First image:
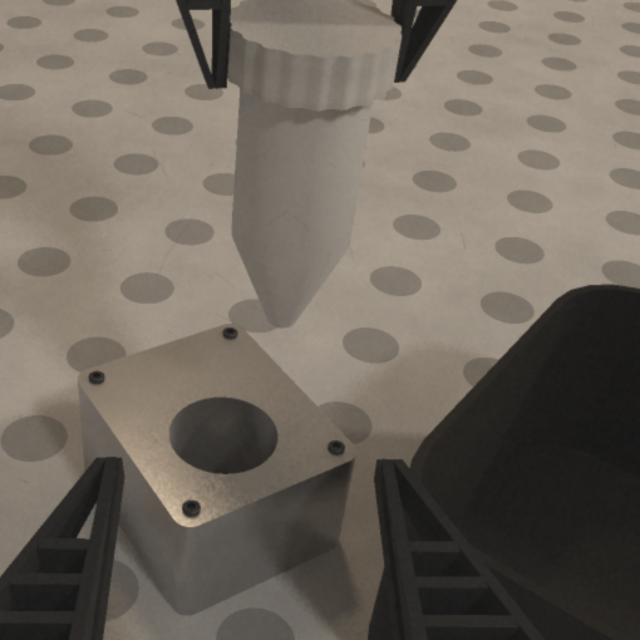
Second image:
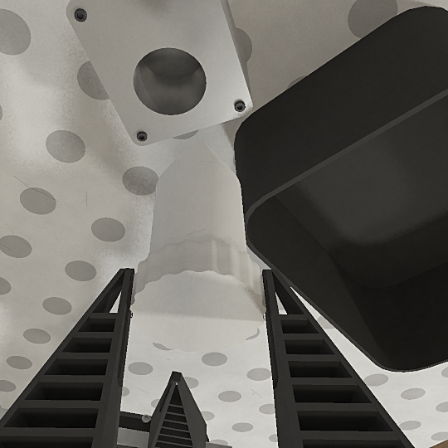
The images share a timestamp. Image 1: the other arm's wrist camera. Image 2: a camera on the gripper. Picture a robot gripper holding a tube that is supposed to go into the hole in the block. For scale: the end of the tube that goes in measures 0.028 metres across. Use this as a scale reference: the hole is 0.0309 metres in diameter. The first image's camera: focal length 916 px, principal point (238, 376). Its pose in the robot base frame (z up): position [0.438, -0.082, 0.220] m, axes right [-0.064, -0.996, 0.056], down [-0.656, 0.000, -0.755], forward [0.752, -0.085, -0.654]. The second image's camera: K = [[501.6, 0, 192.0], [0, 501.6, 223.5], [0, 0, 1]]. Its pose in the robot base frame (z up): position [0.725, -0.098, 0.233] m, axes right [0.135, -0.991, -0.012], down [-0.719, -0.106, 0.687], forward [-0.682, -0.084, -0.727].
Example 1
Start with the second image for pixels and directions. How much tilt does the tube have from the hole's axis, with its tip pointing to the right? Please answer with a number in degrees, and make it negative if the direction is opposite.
-0.1

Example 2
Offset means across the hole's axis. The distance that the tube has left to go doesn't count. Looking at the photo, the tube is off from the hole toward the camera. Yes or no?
No

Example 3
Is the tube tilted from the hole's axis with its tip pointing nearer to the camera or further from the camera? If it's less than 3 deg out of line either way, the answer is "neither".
neither
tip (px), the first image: (281, 319)
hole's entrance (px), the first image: (223, 433)
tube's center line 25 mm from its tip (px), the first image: (290, 234)
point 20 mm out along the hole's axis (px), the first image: (226, 380)
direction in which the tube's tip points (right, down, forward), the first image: [-0.06, 0.75, 0.65]
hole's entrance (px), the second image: (169, 83)
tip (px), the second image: (198, 148)
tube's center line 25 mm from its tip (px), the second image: (198, 192)
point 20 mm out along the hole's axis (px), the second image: (167, 107)
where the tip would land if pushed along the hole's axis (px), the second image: (198, 91)
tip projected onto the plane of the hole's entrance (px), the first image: (268, 438)
